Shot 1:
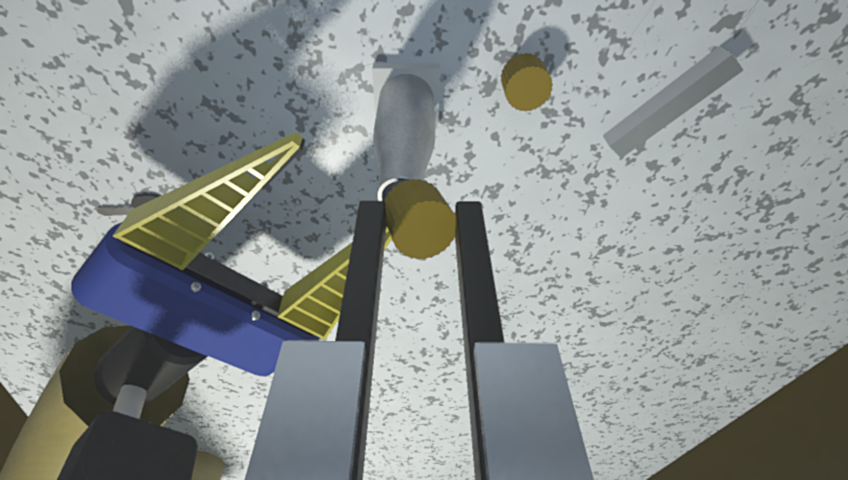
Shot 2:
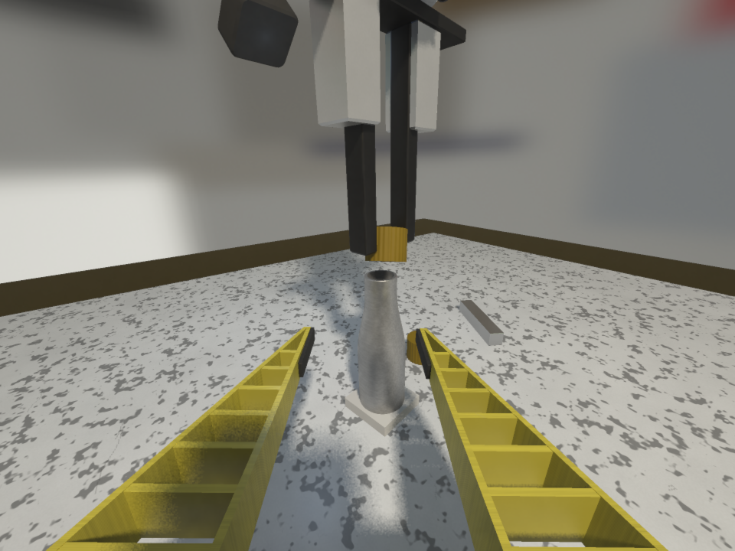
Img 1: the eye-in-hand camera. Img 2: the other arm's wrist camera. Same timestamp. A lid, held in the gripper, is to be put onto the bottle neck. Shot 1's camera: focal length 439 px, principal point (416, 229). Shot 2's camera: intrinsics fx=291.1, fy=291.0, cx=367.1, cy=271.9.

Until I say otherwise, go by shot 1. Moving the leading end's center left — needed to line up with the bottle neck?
yes
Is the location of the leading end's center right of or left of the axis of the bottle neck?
right
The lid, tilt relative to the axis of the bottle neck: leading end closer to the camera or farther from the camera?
farther
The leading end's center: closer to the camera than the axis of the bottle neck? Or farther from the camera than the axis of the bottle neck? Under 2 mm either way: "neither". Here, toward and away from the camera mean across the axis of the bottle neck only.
neither
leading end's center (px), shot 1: (412, 207)
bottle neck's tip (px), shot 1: (400, 196)
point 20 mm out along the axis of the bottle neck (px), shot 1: (398, 231)
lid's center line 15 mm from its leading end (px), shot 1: (423, 227)
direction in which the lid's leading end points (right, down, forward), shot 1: [-0.25, -0.50, 0.83]
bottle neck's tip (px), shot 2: (380, 275)
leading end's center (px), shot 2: (385, 261)
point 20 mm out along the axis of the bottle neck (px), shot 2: (380, 239)
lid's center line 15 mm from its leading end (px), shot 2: (386, 234)
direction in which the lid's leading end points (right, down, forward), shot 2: [-0.03, 1.00, 0.03]
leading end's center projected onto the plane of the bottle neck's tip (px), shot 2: (385, 272)
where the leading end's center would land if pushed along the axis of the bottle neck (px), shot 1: (412, 196)
